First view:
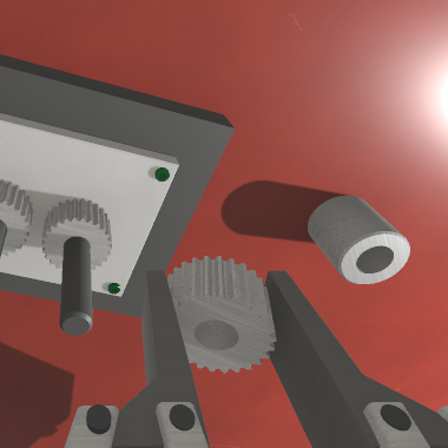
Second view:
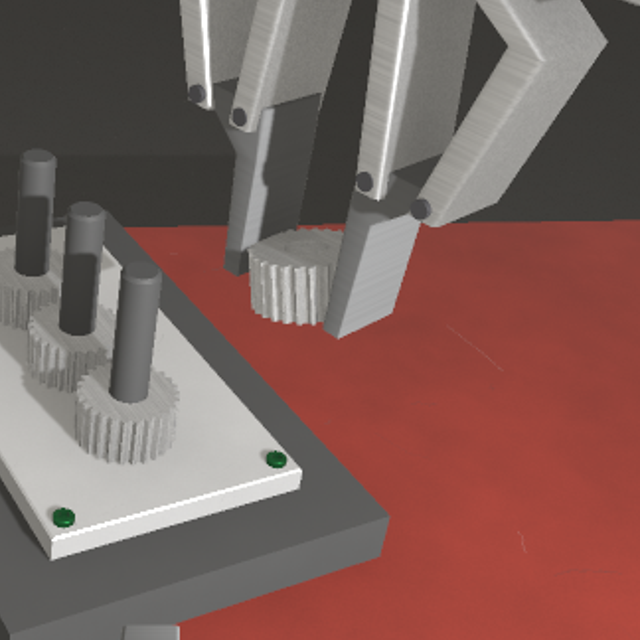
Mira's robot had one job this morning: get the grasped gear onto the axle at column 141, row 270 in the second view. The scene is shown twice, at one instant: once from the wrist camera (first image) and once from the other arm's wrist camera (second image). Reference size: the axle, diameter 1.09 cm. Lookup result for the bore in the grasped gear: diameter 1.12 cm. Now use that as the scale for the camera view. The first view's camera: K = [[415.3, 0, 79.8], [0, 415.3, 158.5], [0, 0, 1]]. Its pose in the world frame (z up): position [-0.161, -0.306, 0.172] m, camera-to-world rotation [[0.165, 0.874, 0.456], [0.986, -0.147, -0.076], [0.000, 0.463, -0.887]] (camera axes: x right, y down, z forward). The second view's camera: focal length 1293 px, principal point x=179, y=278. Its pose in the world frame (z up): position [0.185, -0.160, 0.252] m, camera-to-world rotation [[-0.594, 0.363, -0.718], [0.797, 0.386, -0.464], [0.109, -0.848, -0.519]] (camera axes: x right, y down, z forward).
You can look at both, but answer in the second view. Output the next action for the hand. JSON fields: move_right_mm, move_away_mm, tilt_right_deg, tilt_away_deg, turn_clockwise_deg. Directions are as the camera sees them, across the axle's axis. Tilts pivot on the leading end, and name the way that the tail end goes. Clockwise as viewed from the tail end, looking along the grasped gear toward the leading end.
{"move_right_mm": -43.5, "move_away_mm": 11.6, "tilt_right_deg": 11, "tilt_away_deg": -9, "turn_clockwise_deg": 0}
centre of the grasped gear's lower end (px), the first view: x=214, y=294
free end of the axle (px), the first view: x=76, y=326
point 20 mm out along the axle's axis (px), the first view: x=75, y=384
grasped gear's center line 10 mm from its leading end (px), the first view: x=215, y=321
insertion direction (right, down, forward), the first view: [0.00, -0.46, 0.89]
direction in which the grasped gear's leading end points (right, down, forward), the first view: [0.25, -0.45, 0.85]
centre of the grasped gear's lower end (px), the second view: x=308, y=302
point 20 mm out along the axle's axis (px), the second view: x=149, y=203
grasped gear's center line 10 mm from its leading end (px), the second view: x=307, y=264
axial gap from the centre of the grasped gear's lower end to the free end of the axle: 5 mm
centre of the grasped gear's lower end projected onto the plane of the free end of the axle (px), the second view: x=305, y=318
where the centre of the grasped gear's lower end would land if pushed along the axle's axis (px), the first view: x=210, y=282
